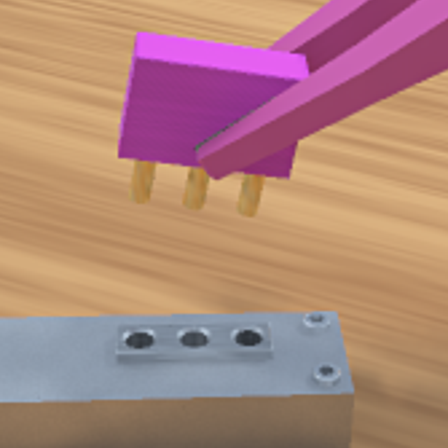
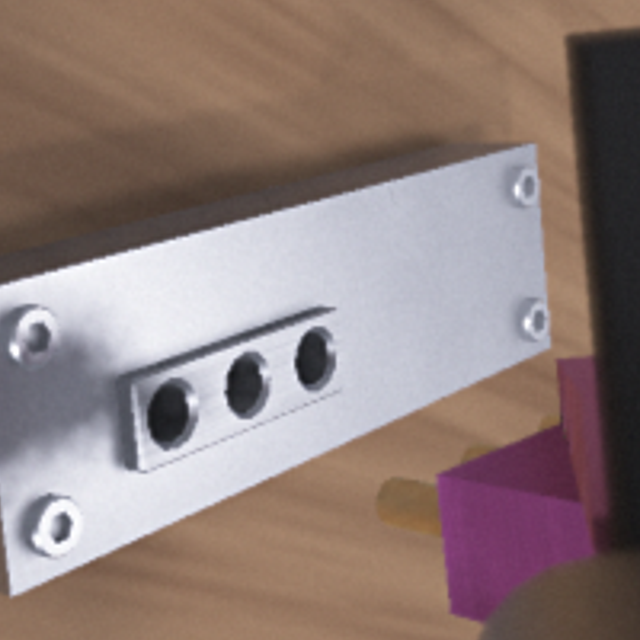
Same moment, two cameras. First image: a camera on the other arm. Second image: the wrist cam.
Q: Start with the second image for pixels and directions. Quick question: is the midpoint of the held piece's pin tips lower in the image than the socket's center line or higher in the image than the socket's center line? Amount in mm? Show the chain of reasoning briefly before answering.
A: Leading end at [475, 466], socket at [248, 385]
Gap along the axis ≈ 29.7 mm
Pushed straight in, it lands at [259, 435]
Its miss has a component of 48.2 px toward the bottom of the picture
Scale that way ≈ 8.93 px/mm
Offset = 48.2 / 8.93 = 5.4 mm
So: Lower, 5.4 mm

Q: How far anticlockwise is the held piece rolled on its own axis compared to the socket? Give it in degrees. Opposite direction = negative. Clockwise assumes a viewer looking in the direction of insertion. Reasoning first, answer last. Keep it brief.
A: Across its leading end, its midline runs from [473, 446] to [478, 486]
Matched to the socket, that would run from [473, 446] to [478, 486]
So it's rolled about 0°
So: 0

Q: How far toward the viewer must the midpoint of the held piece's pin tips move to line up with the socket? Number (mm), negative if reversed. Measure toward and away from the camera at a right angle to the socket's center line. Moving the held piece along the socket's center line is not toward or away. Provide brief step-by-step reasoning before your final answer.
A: The second image: leading end at [475, 466], socket at [248, 385]
The first image: leading end at [193, 204], socket at [194, 336]
Let g be the gap along the axis, d the offset away from the second image's camera, and s the offset downward in the second image
s ≈ 5.4 mm
In the second image it looks 24.2 mm out along the axis: 0.75 g + 0.67 d - 0.01 s = 24.2
In the first image it looks -1.3 mm across the axis (right is positive): -0.95 d + 0.31 s = -1.3
Solving: g = 29.5 mm, d = 3.1 mm
So: +3.1

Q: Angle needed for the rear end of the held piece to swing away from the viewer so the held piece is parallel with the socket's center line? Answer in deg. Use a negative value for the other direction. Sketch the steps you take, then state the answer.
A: Leading end at [475, 466]
10 mm back along its center line: [550, 480]
If it were straight, that would be at [559, 478]
The difference has a component of 7.4 px toward the viewer
At about 5.22 px/mm, that's 7.4 / 5.22 = 1.4 mm
Its rear end leans asin(1.4 / 10) = 8° that way, so its leading end points away from the viewer
So: +8
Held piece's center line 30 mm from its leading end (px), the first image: [217, 82]
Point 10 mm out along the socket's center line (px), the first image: [195, 297]
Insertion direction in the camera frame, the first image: [-0.06, 0.95, 0.31]
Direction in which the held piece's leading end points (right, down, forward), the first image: [-0.21, 0.93, 0.31]
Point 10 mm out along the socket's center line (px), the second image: [316, 393]
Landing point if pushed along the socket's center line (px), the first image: [189, 320]

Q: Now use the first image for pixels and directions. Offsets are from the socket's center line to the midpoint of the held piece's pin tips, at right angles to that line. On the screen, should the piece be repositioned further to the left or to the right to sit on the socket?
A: It should be repositioned further to the right.
